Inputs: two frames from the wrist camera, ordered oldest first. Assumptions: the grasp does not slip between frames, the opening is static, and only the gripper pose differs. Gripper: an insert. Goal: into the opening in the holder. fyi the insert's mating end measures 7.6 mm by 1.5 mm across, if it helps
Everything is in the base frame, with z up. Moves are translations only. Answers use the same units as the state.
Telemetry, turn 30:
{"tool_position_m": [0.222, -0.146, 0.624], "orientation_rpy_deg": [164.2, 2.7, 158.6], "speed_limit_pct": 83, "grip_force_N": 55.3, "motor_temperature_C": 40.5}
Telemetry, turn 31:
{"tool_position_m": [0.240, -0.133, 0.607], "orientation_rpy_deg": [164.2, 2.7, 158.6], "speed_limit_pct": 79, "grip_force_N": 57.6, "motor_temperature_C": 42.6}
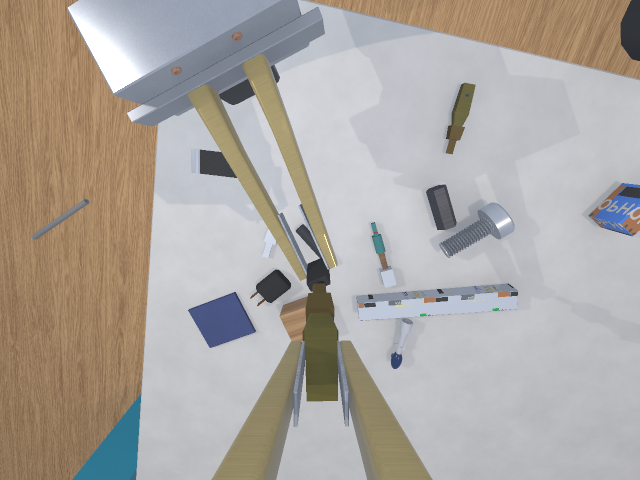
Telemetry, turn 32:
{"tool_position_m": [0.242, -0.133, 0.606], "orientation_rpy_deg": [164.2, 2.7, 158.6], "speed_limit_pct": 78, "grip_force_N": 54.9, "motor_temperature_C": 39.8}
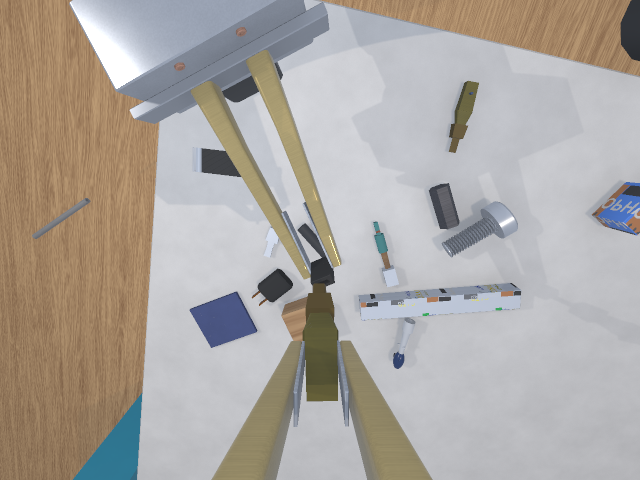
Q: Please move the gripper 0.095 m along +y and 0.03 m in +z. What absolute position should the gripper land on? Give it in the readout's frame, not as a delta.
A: [0.242, -0.038, 0.636]
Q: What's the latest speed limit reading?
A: 78%
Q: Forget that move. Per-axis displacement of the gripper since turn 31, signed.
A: [0.002, 0.000, -0.001]
